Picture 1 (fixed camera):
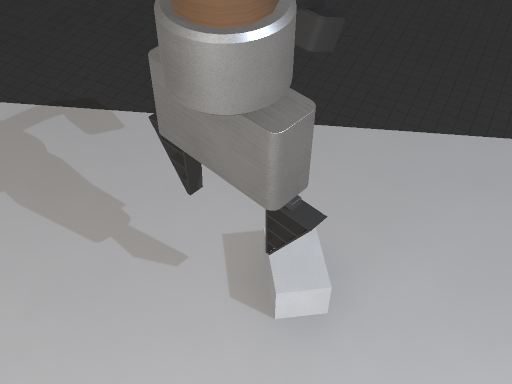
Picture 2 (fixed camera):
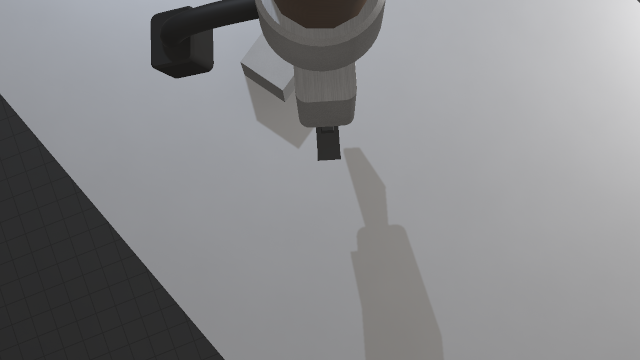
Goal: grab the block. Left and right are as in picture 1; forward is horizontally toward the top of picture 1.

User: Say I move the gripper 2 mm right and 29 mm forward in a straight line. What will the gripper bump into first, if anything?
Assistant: Nothing
